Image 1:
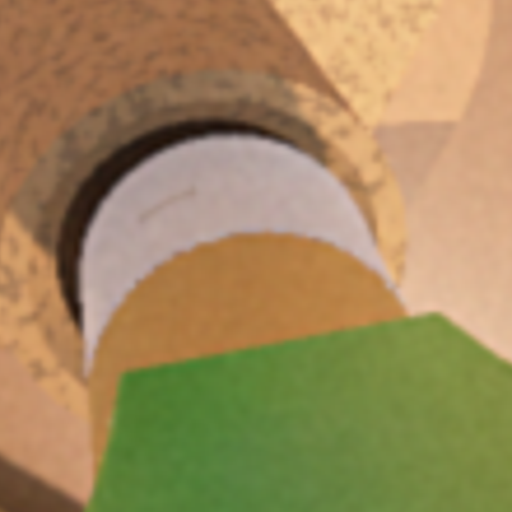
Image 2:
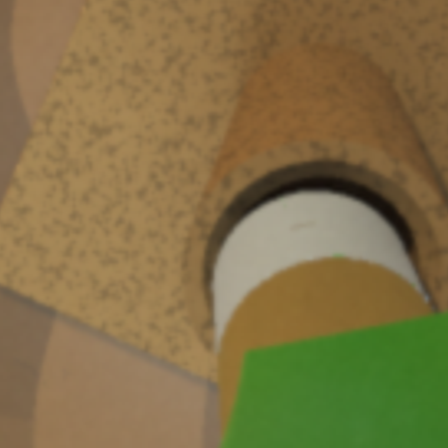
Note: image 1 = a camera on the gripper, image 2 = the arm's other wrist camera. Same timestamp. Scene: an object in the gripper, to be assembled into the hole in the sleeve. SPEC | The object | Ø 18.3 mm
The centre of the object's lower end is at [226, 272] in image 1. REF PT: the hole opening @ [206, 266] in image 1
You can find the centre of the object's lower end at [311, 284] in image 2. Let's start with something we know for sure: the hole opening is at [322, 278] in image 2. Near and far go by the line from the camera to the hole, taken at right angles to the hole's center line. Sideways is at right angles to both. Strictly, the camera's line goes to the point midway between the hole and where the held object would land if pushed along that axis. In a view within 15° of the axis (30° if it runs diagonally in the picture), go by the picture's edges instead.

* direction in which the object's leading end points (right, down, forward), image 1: [0.00, -0.35, 0.94]
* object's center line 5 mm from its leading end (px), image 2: [317, 306]
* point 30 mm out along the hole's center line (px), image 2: [324, 417]
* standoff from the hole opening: 1 mm
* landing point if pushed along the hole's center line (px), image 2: [311, 280]
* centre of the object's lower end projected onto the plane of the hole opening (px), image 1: [222, 263]
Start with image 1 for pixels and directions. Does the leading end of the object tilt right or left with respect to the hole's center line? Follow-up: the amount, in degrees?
right, 3.9°
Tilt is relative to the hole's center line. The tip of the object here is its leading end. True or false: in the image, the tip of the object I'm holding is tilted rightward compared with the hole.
True
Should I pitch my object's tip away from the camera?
No.
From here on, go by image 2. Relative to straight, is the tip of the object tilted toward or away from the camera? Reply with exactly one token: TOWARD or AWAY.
TOWARD
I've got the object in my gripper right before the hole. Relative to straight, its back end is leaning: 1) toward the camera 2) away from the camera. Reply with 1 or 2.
2
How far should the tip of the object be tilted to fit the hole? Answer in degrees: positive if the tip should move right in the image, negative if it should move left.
+6.0°
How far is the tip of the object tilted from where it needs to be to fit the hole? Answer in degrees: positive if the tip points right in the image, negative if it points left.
-6.0°
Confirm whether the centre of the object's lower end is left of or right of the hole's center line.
left
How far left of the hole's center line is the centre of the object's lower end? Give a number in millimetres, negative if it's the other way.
+1
